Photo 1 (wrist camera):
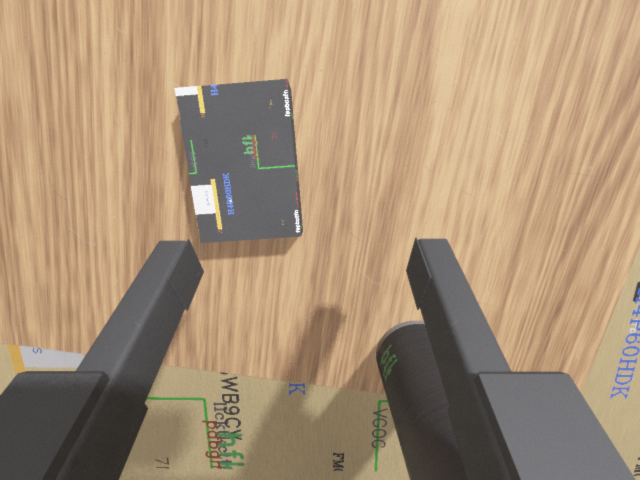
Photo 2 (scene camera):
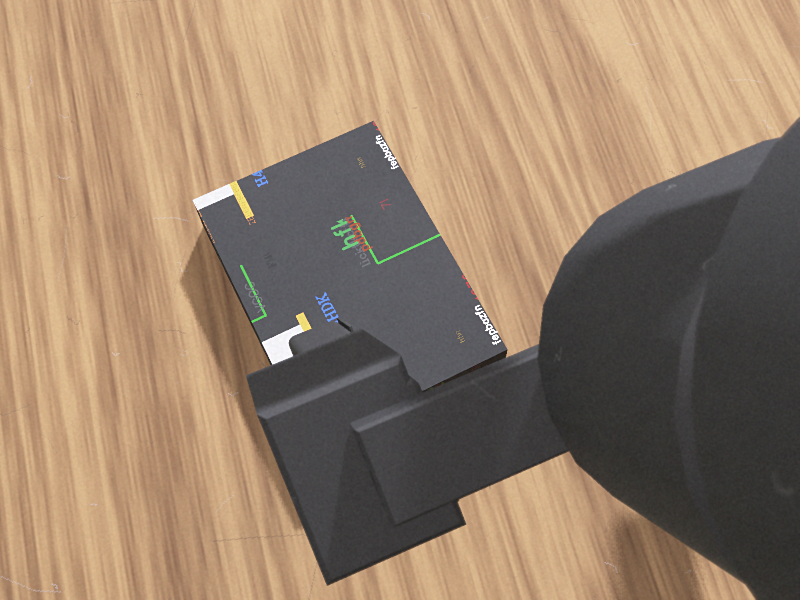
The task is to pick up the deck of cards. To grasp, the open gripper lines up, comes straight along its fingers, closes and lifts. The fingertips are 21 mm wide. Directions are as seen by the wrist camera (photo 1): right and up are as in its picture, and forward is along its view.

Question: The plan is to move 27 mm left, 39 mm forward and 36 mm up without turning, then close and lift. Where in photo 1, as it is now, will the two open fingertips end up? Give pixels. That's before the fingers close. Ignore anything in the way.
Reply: [179, 191] and [341, 190]

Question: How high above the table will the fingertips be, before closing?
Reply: 12 mm

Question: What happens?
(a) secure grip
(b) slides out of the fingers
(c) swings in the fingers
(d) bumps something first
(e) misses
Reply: a

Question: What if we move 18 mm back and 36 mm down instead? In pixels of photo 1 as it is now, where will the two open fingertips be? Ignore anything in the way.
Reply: [177, 351] and [425, 351]

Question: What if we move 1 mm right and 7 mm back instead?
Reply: [193, 257] and [418, 255]

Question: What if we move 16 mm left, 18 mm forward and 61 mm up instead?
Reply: [181, 136] and [366, 133]
